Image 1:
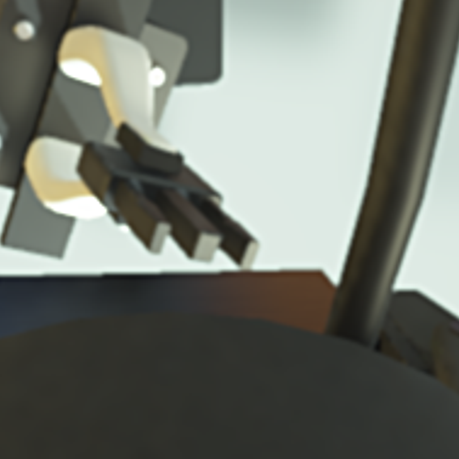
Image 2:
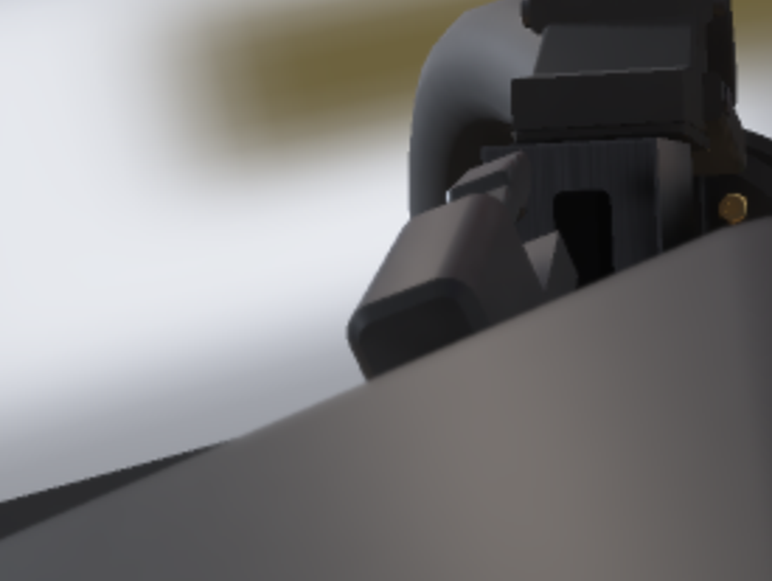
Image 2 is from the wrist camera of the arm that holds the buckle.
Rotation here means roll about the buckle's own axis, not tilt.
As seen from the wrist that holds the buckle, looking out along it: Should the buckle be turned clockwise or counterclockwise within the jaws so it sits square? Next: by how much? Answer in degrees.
Counterclockwise, 3°

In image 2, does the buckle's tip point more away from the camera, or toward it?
Away
